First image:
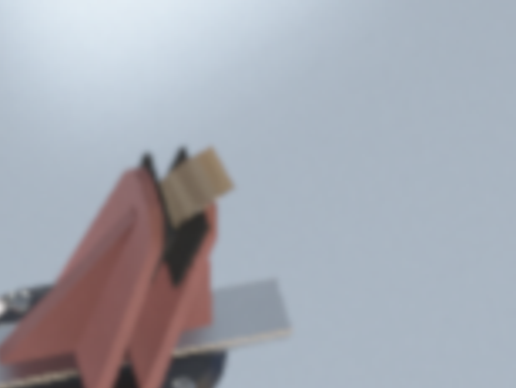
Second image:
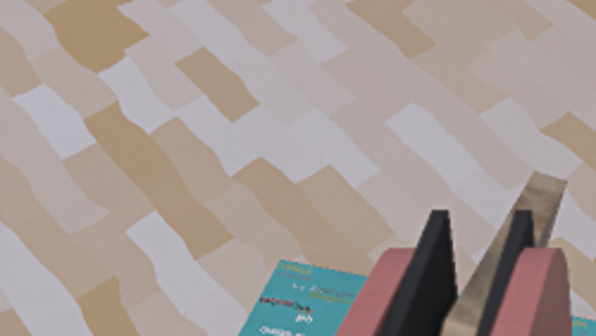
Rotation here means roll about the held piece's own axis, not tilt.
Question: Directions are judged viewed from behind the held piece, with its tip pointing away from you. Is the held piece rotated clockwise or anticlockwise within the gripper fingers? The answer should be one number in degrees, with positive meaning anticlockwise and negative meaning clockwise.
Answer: -18
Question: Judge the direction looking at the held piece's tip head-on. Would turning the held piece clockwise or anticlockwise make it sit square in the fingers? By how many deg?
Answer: 18° clockwise
